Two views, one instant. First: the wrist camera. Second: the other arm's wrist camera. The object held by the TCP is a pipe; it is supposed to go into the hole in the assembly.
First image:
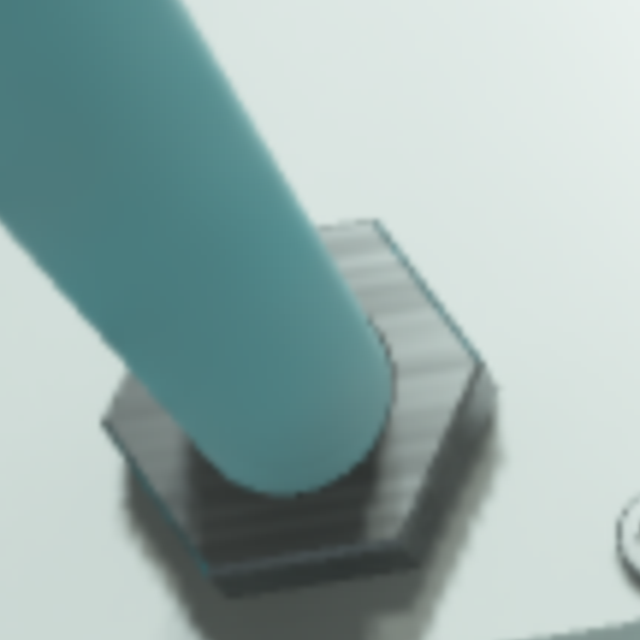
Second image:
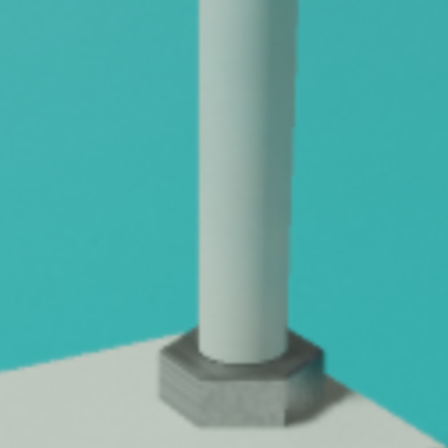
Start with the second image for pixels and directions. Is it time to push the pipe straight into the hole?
Yes. It's lined up and straight, so guide it straight in.
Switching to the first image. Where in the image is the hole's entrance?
(292, 391)
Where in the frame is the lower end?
(291, 392)
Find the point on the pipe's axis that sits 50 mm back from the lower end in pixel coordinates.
(70, 86)
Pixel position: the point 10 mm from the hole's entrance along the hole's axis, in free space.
(258, 343)
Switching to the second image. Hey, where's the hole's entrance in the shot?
(241, 348)
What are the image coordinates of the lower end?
(242, 346)
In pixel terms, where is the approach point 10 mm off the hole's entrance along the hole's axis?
(243, 264)
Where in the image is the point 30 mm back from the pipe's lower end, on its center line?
(247, 79)
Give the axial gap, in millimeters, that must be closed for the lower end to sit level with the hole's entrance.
0.2 mm
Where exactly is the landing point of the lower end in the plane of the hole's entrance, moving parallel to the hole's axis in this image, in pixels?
(242, 348)
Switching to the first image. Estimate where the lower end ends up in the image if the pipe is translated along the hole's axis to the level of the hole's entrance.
(291, 393)
